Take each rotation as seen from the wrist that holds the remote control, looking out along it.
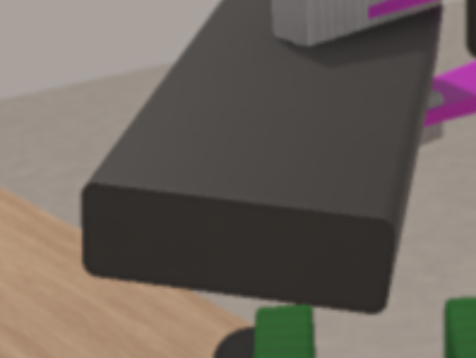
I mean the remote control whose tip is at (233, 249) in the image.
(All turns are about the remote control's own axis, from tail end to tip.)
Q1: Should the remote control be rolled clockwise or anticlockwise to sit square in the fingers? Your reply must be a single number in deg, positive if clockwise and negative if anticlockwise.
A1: 7
